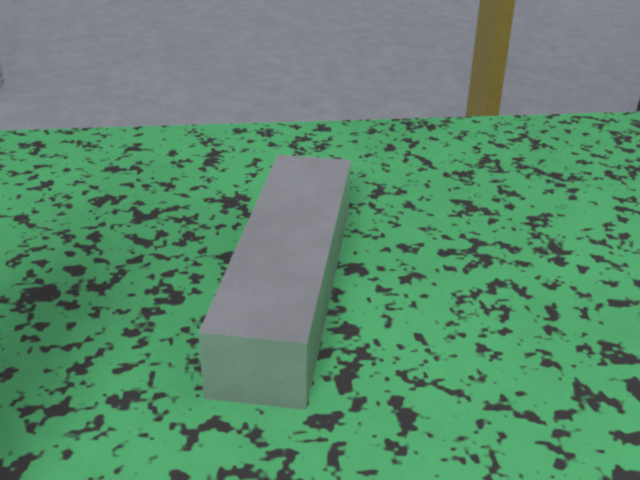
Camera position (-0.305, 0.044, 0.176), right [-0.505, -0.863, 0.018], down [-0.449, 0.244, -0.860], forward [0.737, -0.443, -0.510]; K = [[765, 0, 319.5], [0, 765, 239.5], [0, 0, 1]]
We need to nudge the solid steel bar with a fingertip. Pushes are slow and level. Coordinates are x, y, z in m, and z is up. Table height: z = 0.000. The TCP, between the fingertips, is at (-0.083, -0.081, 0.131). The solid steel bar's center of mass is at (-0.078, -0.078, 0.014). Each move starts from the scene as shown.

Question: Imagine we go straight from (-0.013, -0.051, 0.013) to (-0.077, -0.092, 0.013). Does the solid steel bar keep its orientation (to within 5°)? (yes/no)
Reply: no

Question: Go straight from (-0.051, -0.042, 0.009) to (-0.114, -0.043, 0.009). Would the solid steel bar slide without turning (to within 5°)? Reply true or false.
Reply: false

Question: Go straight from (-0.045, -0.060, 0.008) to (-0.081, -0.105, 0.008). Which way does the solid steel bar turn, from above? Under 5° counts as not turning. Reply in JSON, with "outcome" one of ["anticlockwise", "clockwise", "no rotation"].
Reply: {"outcome": "clockwise"}

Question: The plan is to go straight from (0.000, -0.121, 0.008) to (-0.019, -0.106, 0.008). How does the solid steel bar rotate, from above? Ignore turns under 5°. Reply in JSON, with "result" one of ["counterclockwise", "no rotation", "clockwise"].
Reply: {"result": "no rotation"}

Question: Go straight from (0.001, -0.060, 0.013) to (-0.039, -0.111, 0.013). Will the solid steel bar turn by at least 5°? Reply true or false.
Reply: true

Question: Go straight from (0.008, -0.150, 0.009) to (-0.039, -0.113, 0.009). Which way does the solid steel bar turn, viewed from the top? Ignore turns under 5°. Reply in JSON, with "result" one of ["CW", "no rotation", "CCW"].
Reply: {"result": "no rotation"}

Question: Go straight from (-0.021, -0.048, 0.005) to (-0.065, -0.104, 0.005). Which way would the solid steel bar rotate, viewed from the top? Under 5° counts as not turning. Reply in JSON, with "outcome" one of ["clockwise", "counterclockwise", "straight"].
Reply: {"outcome": "clockwise"}

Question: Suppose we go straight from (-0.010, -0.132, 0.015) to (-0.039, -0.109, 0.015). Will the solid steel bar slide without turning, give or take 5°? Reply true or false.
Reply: true
